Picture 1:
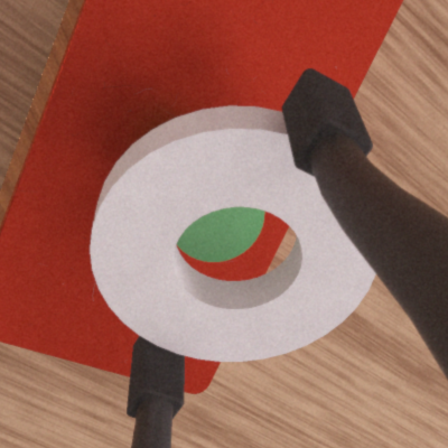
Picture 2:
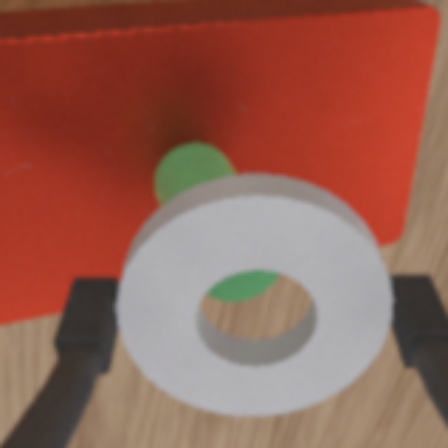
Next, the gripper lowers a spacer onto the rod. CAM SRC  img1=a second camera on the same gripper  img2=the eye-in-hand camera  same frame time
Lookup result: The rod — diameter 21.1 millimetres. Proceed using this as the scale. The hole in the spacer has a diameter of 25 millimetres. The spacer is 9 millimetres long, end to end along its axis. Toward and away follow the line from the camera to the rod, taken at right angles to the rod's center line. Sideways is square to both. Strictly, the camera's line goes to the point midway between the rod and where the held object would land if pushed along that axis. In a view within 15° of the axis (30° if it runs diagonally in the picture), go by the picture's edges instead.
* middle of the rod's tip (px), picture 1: (217, 216)
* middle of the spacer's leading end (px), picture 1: (235, 233)
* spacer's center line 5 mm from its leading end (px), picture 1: (237, 248)
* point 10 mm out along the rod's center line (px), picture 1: (226, 232)
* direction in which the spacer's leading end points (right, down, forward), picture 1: [-0.07, -0.63, 0.77]
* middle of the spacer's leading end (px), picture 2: (255, 295)
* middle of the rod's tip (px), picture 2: (242, 264)
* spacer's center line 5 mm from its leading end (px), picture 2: (256, 309)
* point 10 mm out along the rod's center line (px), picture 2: (257, 289)
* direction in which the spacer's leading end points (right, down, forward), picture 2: [-0.07, -0.63, 0.77]
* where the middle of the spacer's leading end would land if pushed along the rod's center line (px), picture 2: (242, 272)
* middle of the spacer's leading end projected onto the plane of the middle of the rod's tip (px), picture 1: (227, 220)
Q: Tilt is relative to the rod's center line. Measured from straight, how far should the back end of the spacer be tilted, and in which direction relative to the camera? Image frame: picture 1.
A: 8.7°, toward the camera
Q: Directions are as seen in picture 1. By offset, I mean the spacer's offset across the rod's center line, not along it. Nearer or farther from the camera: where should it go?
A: nearer
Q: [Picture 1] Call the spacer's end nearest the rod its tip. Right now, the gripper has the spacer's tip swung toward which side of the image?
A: Right
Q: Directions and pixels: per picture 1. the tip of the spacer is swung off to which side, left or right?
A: right
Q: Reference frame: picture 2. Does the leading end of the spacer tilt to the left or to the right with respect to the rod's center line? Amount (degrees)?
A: right, 15.2°
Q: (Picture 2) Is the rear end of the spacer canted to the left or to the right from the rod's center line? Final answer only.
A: left
